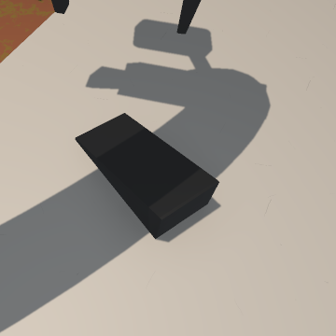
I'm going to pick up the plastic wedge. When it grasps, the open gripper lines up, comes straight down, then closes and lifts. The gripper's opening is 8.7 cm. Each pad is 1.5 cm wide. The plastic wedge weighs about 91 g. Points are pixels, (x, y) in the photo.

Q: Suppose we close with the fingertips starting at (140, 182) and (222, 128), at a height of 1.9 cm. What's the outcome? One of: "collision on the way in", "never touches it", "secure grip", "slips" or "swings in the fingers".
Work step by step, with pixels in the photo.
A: Way in: a finger hits the plastic wedge at (140, 187).
Answer: collision on the way in
